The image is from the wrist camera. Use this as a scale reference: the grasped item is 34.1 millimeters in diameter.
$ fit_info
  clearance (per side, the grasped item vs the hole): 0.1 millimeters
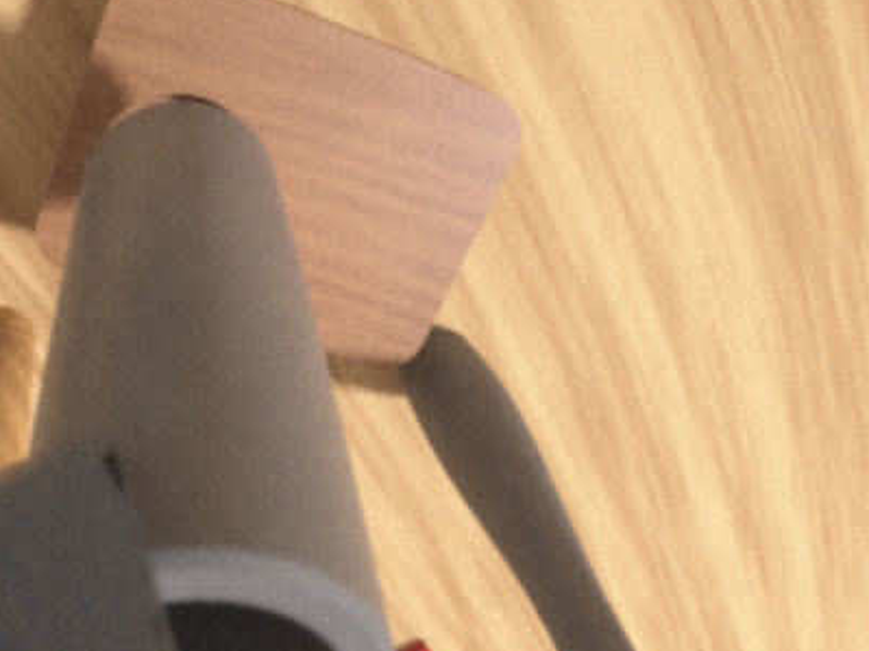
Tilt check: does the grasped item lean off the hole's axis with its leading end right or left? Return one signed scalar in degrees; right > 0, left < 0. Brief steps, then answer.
Leading end at (179, 192)
50 mm back along its center line: (183, 338)
If it were straight, that would be at (193, 299)
The difference has a component of 10.2 px left
At about 7.83 px/mm, that's 10.2 / 7.83 = 1.3 mm
Its rear end leans asin(1.3 / 50) = 1° that way, so its leading end points right
So: 1
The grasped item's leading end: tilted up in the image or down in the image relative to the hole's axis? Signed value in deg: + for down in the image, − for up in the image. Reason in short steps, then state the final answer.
Leading end at (179, 192)
50 mm back along its center line: (183, 338)
If it were straight, that would be at (193, 299)
The difference has a component of 39.6 px down in the image
At about 7.12 px/mm, that's 39.6 / 7.12 = 5.6 mm
Its rear end leans asin(5.6 / 50) = 6° that way, so its leading end points up in the image
So: -6
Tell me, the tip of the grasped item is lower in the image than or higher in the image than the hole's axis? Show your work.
Leading end at (179, 192), hole at (176, 171)
Gap along the axis ≈ 35.2 mm
Pushed straight in, it lands at (173, 148)
Its miss has a component of 23.3 px up in the image
Scale that way ≈ 4.51 px/mm
Offset = 23.3 / 4.51 = 5.2 mm
So: higher
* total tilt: 7°
